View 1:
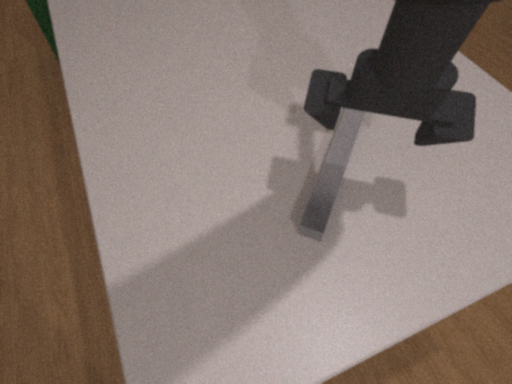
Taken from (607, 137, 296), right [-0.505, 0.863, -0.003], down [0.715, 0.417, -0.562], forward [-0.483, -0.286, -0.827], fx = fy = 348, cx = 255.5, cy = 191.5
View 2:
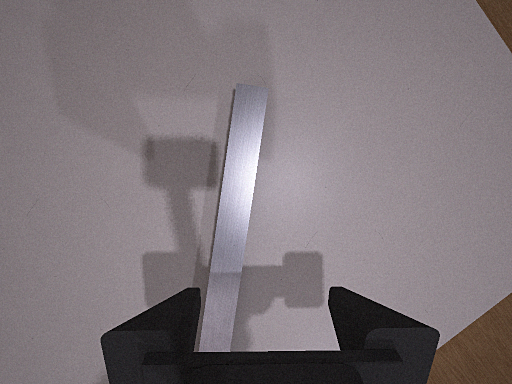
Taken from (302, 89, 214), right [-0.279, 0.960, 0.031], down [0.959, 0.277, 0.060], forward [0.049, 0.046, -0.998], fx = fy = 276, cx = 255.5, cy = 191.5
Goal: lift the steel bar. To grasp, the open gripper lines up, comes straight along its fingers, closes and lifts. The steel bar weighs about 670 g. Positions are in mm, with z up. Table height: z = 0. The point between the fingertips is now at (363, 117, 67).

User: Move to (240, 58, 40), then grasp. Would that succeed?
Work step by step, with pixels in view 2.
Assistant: Open fingertips: (169, 63) and (283, 65)
Their height above the table: 40 mm
Way in: clear.
Between the pads: nothing. They close 79 mm to the side of it.
Answer: No

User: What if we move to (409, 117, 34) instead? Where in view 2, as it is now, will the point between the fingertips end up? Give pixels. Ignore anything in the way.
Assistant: (242, 338)

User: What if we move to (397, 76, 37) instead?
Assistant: (188, 308)
